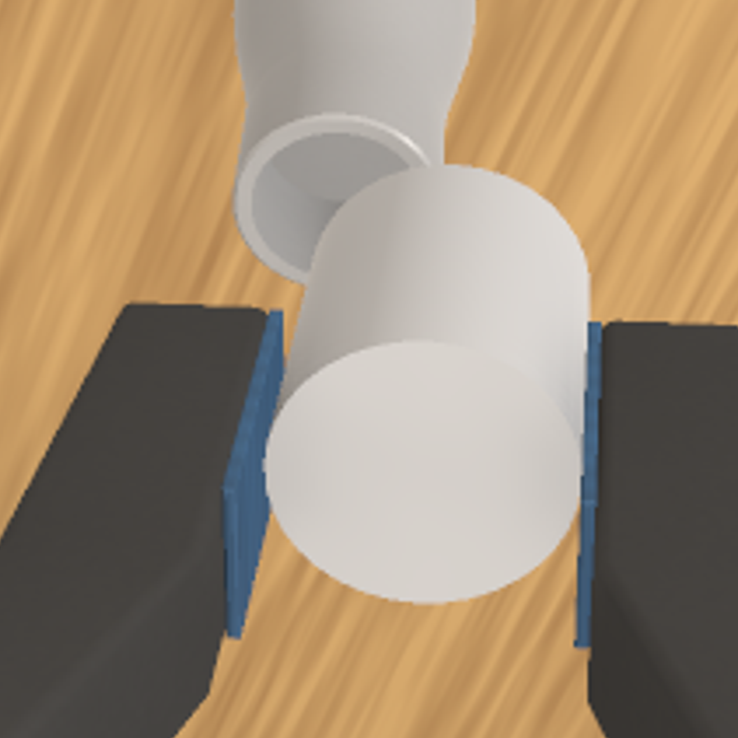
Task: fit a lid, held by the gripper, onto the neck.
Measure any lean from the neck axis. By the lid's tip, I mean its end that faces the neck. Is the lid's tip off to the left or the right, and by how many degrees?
The right, 4°

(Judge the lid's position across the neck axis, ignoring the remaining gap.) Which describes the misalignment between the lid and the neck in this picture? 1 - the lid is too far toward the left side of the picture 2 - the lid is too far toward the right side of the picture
2

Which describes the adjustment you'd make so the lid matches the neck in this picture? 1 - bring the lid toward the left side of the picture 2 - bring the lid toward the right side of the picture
1

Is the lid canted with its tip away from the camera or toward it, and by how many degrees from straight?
Tip away from the camera, 3°
